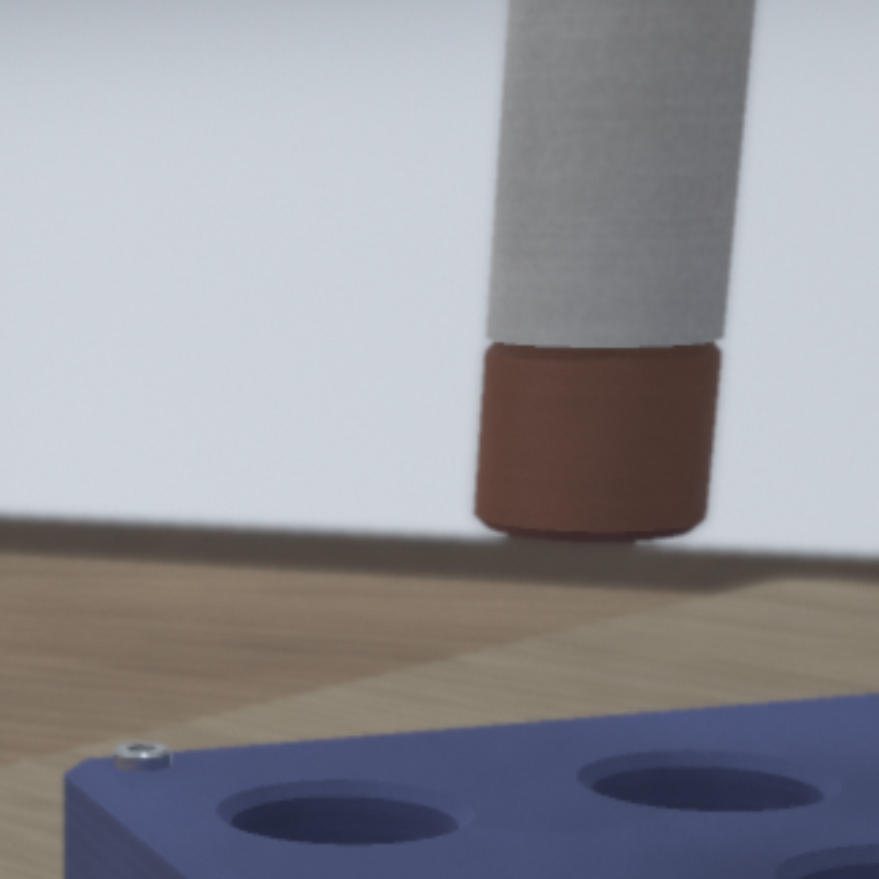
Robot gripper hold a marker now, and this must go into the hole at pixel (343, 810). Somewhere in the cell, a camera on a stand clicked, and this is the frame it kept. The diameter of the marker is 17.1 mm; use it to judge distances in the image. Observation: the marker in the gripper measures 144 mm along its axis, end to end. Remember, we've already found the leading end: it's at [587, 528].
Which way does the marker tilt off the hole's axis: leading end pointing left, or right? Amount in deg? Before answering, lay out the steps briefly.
Leading end at [587, 528]
30 mm back along its center line: [620, 121]
If it were straight, that would be at [610, 121]
The difference has a component of 10.1 px right
At about 14.49 px/mm, that's 10.1 / 14.49 = 0.7 mm
Its tail end leans asin(0.7 / 30) = 1° that way, so its leading end points left
Answer: Left, 1°
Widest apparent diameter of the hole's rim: 228 px
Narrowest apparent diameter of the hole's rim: 58 px
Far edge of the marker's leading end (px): [584, 513]
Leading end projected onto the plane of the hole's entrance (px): [571, 810]
